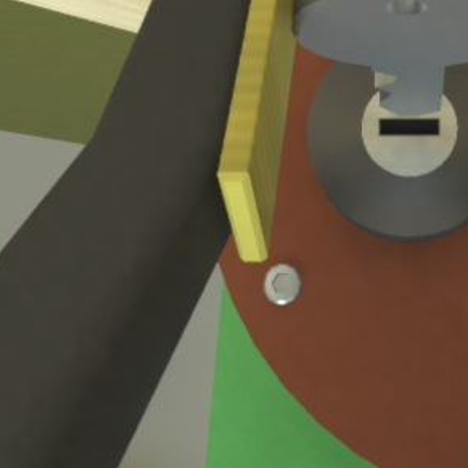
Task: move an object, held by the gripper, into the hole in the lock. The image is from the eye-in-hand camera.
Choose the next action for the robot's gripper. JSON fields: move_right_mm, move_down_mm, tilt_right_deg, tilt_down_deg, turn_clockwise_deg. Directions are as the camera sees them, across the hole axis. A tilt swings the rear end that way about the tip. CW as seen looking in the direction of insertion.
{"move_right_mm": 0.0, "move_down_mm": 0.0, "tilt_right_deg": 0, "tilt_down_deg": 0, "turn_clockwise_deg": 0}
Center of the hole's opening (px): (409, 127)
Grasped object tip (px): (409, 109)
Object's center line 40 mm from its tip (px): (406, 6)
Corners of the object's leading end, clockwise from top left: (400, 102), (418, 102), (418, 116), (400, 116)
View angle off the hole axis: 14 degrees
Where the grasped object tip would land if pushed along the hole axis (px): (409, 127)
